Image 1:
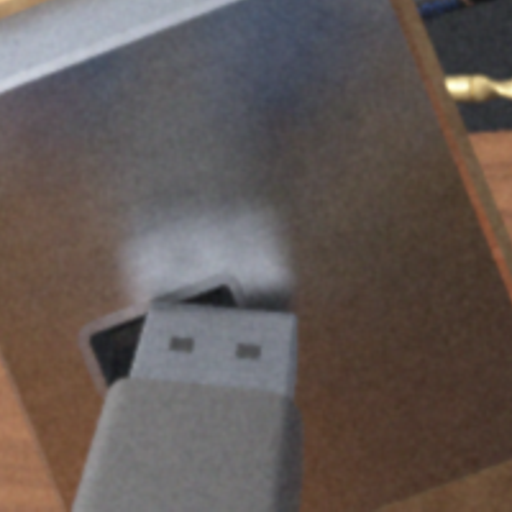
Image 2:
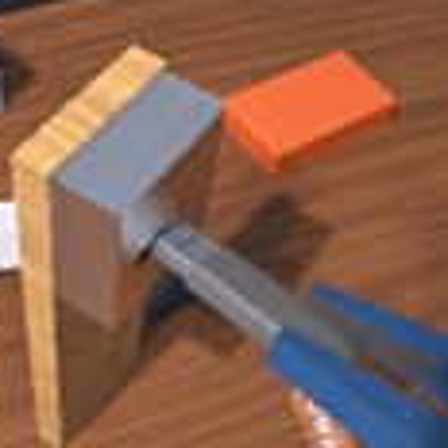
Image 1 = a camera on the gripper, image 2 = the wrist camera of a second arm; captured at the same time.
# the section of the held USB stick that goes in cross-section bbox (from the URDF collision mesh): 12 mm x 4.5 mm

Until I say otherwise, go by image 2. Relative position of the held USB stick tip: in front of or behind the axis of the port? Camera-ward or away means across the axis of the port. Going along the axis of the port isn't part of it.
behind

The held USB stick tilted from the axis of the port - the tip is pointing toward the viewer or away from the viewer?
away

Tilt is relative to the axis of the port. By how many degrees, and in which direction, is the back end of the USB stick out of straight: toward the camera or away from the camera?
6°, toward the camera

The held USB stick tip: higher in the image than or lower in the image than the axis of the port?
higher

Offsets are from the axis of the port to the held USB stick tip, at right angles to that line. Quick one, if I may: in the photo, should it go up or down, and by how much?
Down, 3.5 mm

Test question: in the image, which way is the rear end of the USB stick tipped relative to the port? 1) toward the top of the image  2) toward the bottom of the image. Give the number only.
2

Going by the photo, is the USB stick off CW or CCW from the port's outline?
It's off 21° CW.

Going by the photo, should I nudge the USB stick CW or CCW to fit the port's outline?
Nudge it 21° CCW.

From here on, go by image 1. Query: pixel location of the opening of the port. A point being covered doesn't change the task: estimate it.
[169, 337]

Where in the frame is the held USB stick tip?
[223, 332]

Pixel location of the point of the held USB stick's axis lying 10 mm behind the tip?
[208, 411]

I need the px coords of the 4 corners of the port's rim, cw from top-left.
[86, 335], [228, 281], [252, 340], [110, 393]

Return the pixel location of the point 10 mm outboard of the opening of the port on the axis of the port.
[167, 413]

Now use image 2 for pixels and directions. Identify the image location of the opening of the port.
[152, 245]

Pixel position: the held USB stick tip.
[166, 236]

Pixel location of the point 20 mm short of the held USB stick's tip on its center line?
[231, 285]

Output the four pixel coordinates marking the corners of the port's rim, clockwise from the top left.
[168, 221], [166, 234], [136, 269], [137, 256]

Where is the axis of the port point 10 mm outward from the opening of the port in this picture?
[188, 266]

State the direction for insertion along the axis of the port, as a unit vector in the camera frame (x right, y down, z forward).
[-0.80, -0.50, 0.33]

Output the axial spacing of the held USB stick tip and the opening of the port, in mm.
1.0 mm

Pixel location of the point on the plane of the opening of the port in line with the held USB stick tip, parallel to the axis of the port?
[163, 234]

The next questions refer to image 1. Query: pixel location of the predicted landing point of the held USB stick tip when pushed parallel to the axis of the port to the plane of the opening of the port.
[223, 325]
